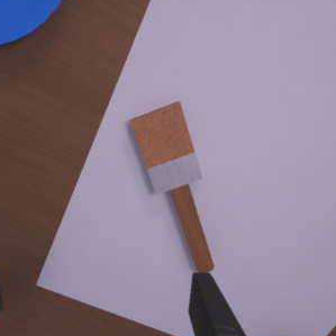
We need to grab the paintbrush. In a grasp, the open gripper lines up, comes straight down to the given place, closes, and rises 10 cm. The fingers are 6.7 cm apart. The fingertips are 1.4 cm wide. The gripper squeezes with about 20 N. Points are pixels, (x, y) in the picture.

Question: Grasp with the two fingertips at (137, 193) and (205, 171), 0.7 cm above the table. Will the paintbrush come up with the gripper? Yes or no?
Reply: Yes
